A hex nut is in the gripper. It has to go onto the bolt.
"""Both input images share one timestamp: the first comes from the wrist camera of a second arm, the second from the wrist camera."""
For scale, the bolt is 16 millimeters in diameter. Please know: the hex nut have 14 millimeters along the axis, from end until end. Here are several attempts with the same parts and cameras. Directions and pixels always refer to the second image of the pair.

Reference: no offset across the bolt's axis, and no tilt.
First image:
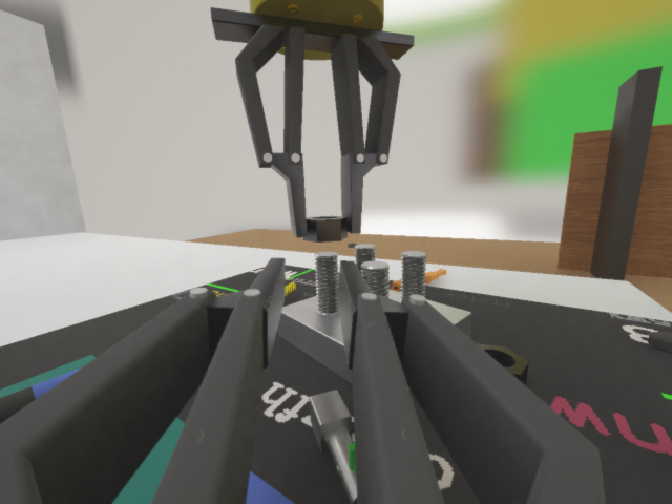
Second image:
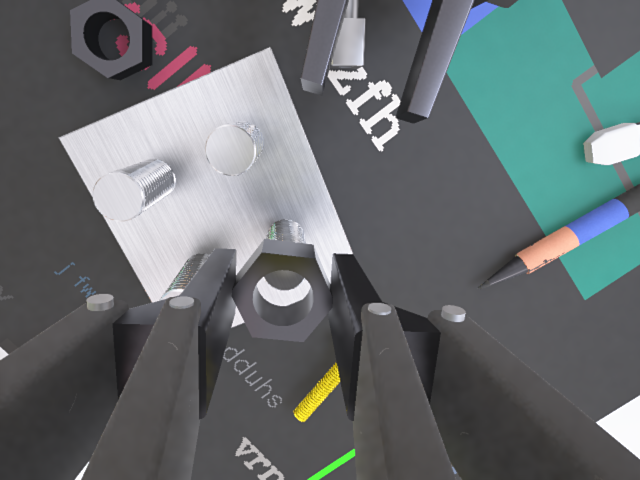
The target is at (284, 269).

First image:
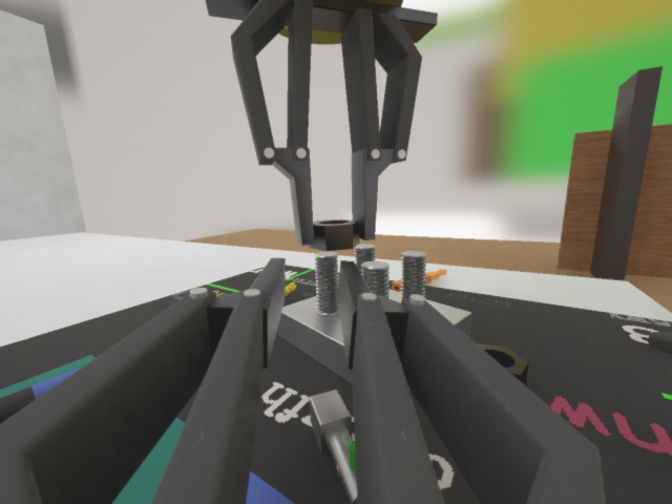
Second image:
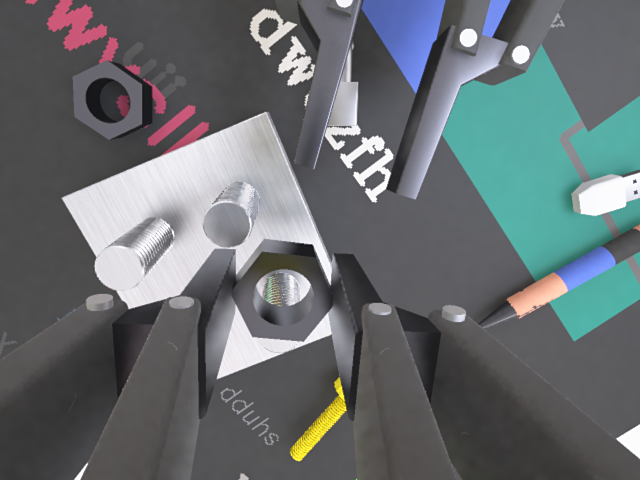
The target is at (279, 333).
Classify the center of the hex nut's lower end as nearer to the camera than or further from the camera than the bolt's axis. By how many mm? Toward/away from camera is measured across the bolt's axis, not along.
23.1 mm nearer
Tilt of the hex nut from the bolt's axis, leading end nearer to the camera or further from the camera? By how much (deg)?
1° further
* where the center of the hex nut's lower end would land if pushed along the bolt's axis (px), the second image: (284, 270)
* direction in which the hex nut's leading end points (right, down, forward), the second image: [-0.08, -0.26, 0.96]

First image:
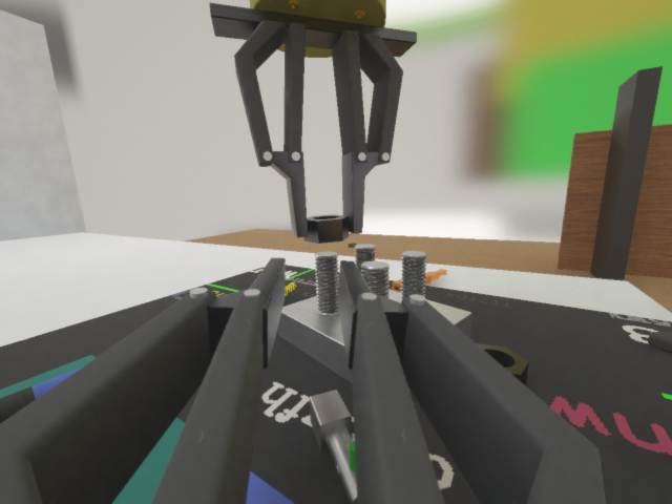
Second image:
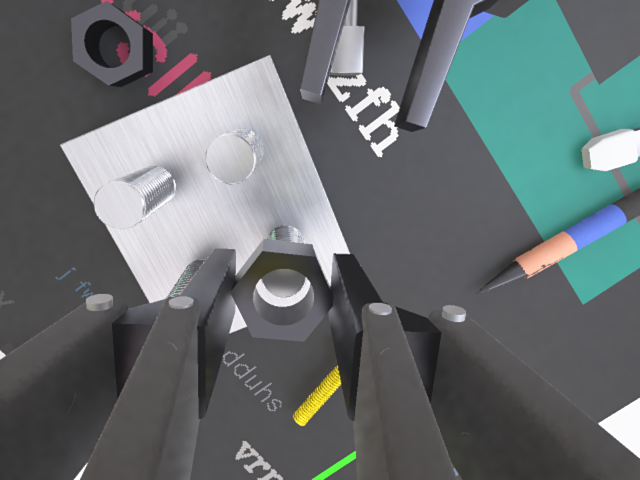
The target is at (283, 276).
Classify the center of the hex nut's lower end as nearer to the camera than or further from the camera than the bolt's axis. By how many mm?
2.6 mm nearer
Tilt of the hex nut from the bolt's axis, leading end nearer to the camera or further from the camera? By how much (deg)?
2° further
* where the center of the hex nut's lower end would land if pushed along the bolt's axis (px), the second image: (283, 269)
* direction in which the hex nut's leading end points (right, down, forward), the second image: [-0.10, -0.25, 0.96]

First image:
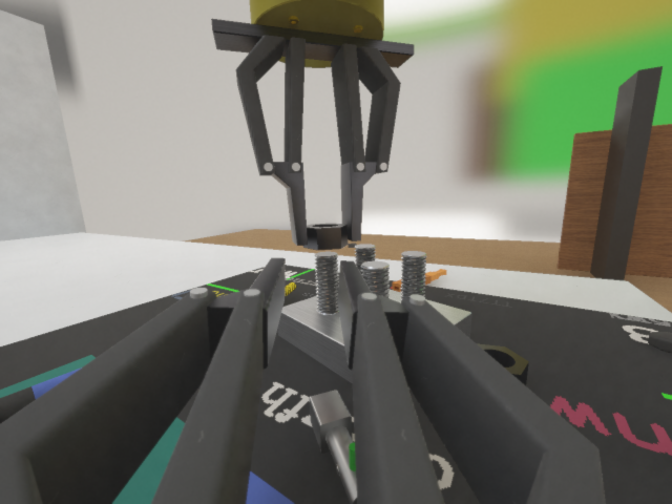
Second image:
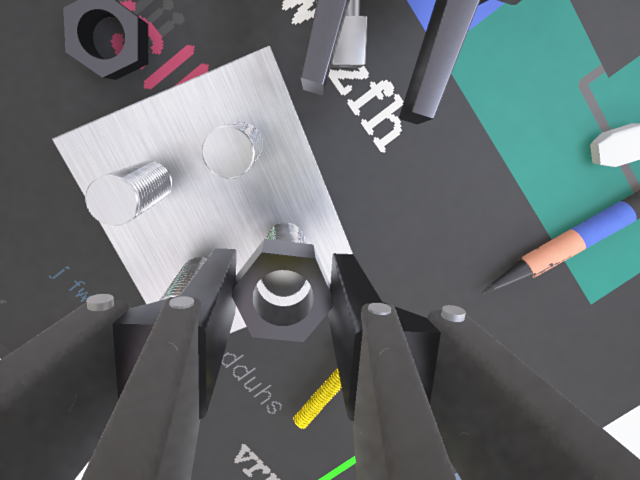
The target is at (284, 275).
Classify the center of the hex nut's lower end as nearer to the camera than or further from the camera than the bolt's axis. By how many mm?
0.2 mm nearer
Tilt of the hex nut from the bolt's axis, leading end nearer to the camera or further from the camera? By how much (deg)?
0°
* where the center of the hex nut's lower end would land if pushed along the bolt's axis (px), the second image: (284, 274)
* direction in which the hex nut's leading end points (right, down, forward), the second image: [-0.06, -0.28, 0.96]

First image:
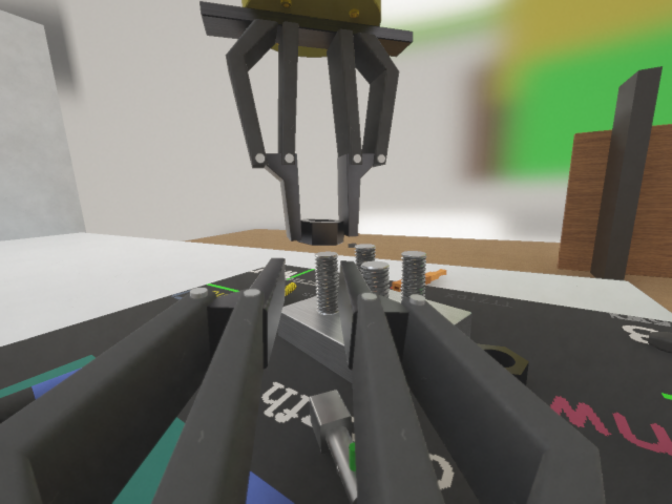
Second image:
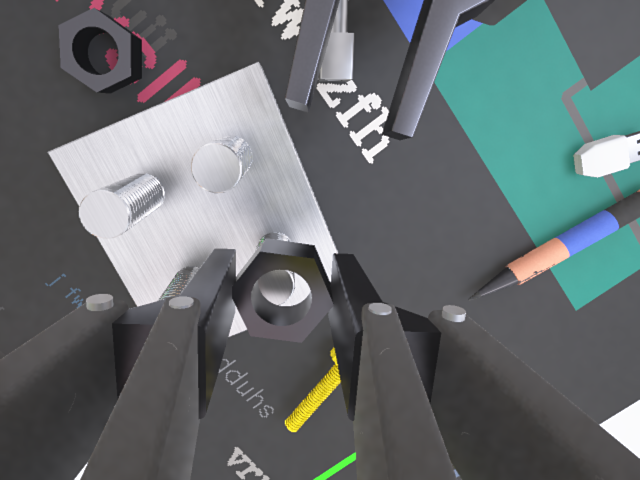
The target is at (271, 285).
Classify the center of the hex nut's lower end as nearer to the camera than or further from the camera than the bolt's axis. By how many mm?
5.6 mm nearer
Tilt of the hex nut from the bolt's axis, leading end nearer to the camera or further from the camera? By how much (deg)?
0°
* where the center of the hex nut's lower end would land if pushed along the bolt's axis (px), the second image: (285, 270)
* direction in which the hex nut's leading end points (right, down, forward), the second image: [0.00, -0.27, 0.96]

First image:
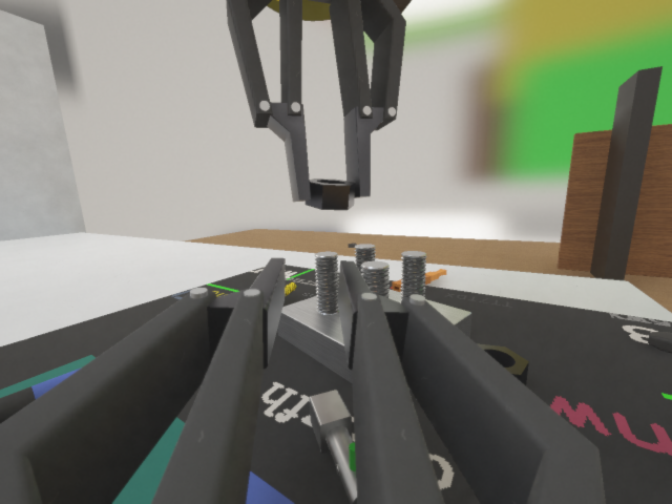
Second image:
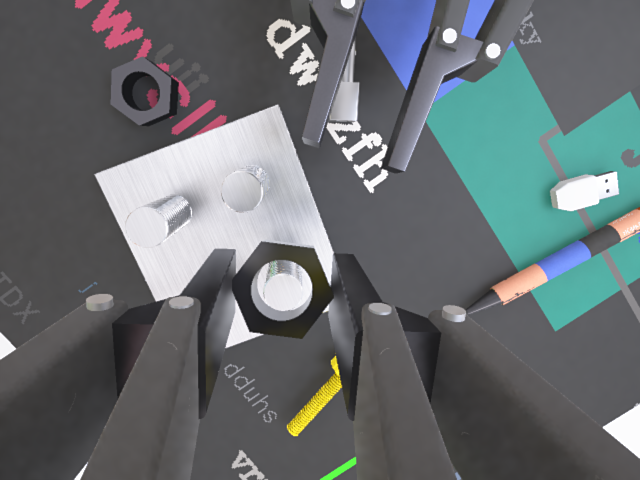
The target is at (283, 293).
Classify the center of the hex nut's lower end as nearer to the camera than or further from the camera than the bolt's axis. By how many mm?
14.4 mm nearer
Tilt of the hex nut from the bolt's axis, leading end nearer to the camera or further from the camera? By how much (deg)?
10° further
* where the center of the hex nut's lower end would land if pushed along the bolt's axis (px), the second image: (286, 257)
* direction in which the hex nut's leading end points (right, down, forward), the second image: [-0.02, -0.04, 1.00]
